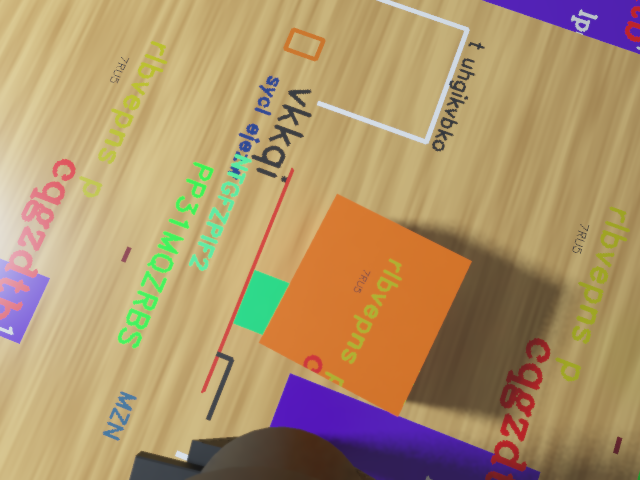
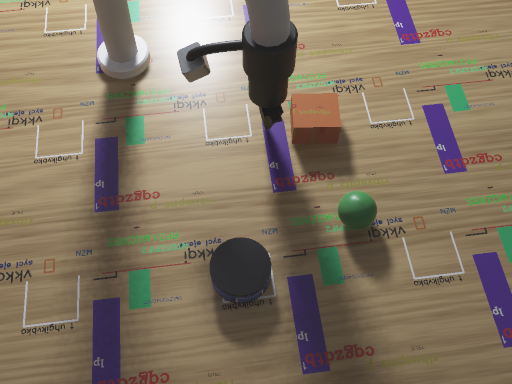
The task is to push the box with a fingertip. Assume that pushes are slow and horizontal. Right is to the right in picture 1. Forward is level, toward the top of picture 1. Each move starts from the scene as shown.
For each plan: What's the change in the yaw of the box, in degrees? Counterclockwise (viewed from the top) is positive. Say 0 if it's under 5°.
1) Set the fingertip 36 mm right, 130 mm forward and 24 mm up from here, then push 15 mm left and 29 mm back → 17
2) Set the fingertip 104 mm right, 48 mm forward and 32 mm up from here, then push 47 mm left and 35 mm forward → 24
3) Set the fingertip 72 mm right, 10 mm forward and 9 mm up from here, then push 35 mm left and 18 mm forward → -25
